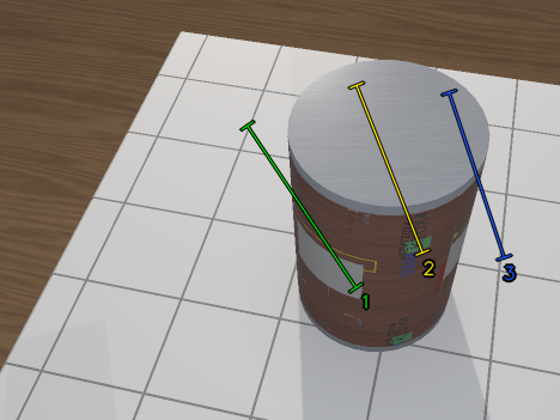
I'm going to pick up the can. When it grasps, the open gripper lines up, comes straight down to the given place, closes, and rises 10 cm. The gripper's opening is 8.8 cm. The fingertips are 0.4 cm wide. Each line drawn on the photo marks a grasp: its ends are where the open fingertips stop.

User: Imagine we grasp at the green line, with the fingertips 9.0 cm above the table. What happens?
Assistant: It slips out as the fingers close.
